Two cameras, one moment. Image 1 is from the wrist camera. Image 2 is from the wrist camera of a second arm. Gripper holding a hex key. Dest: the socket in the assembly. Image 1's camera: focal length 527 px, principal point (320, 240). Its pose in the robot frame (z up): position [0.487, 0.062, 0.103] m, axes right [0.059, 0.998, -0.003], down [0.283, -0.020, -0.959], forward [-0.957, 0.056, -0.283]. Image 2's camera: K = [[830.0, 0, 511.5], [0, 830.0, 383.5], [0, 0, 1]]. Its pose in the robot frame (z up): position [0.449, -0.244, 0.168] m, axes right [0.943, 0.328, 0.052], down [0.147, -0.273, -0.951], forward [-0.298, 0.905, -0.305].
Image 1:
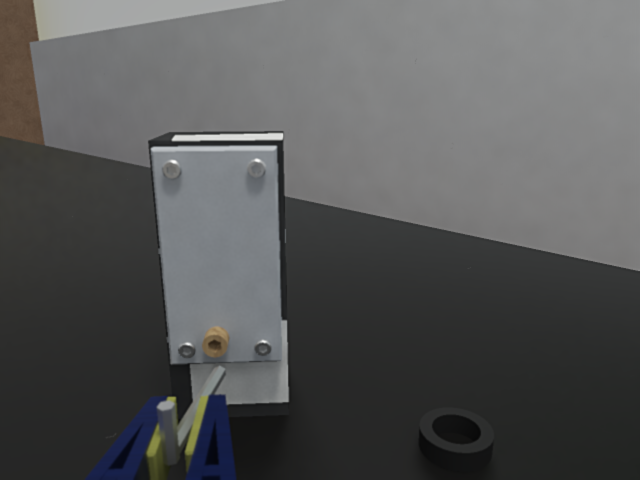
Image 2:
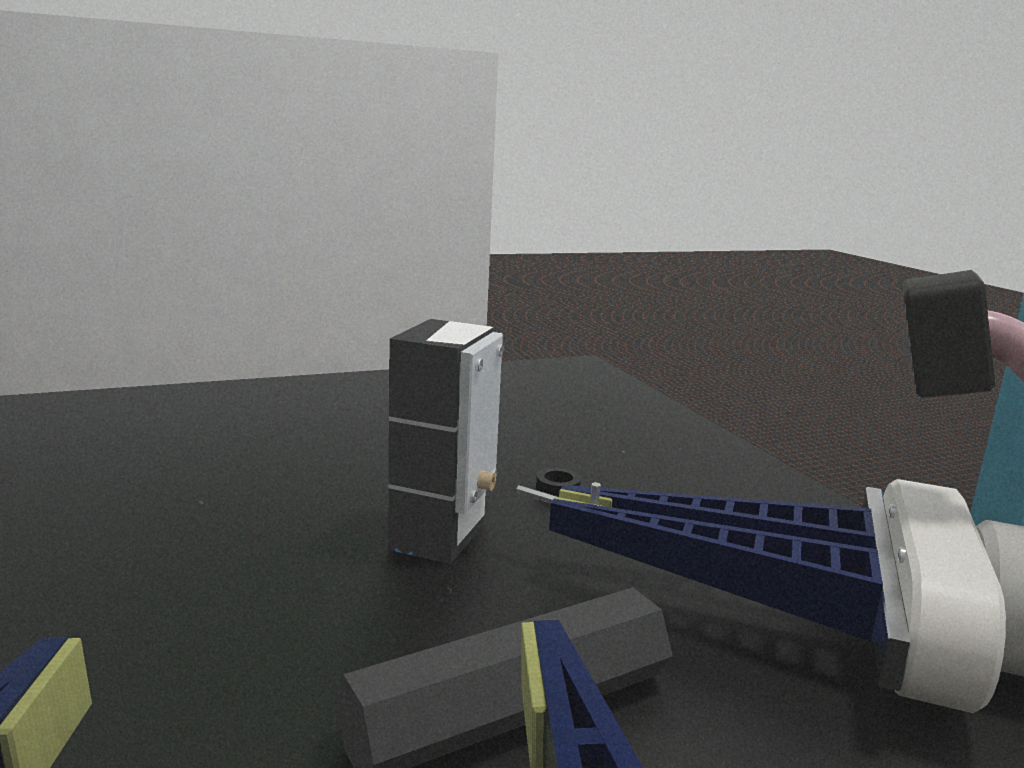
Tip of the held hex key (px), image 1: (220, 371)
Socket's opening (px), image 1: (214, 346)
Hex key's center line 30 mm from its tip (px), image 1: (176, 443)
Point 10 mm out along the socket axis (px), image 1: (209, 363)
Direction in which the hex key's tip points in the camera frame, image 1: [0.14, -0.29, 0.95]
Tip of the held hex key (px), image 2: (518, 489)
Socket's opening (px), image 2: (492, 481)
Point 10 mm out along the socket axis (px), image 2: (516, 486)
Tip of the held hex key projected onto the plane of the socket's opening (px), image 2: (494, 484)
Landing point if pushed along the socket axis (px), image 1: (224, 353)
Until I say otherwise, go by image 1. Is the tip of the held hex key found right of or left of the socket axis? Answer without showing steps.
Right
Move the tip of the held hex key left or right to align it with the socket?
Left
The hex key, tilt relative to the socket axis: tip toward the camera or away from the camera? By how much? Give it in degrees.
Toward, 4°
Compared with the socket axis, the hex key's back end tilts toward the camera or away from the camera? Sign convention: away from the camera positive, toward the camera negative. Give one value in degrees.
4
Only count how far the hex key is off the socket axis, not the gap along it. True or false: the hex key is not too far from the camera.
False
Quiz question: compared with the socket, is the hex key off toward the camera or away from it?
Away from it
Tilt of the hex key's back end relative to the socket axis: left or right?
Left
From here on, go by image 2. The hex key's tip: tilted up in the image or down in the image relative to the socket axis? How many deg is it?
Up, 5°
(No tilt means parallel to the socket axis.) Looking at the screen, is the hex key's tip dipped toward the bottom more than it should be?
No
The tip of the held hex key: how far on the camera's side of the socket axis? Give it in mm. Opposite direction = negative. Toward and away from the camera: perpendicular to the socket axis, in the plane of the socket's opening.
-3.4
